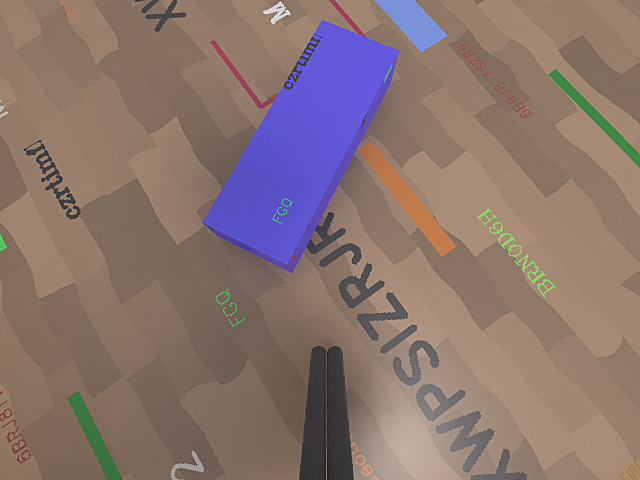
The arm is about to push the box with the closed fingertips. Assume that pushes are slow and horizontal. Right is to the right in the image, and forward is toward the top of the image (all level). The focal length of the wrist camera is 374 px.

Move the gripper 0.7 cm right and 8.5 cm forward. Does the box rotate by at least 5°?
No.

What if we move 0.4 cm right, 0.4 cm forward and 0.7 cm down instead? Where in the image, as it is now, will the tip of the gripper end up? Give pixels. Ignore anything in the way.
(337, 350)

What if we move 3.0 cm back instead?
(327, 444)

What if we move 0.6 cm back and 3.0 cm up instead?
(326, 389)

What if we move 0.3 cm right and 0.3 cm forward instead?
(335, 356)
